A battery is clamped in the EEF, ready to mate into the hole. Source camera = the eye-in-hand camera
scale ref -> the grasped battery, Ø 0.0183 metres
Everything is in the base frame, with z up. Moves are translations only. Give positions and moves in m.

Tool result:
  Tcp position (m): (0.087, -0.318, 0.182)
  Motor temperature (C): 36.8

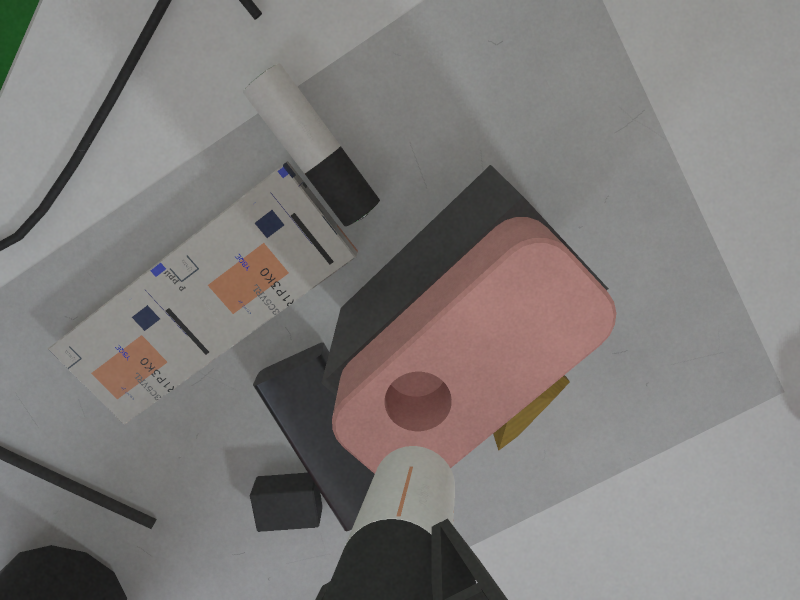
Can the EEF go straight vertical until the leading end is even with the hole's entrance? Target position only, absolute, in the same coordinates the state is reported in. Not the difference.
(0.087, -0.318, 0.137)
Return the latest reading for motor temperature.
36.8 C
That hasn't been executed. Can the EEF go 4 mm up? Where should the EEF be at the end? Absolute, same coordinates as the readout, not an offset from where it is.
(0.087, -0.318, 0.186)
